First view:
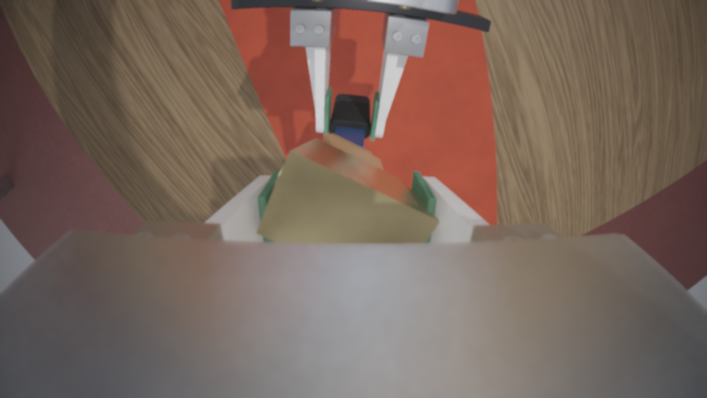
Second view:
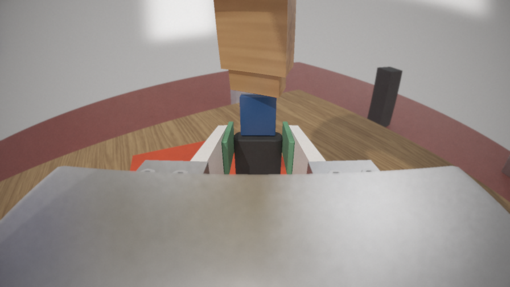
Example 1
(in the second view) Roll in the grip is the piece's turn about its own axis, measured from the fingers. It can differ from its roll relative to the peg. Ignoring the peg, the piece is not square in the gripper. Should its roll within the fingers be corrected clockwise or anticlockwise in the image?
Anticlockwise

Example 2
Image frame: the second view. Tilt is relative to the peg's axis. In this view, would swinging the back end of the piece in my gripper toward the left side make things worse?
Yes

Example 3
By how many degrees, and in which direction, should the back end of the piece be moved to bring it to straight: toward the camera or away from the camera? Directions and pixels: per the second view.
18°, away from the camera

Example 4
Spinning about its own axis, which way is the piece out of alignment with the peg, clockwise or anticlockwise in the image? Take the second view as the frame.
It's out clockwise.
